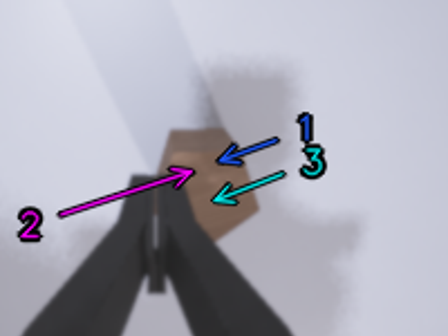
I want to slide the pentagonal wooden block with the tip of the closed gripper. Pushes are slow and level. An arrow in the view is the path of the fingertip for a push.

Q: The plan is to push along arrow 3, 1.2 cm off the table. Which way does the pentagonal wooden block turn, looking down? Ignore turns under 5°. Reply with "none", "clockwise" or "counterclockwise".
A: clockwise
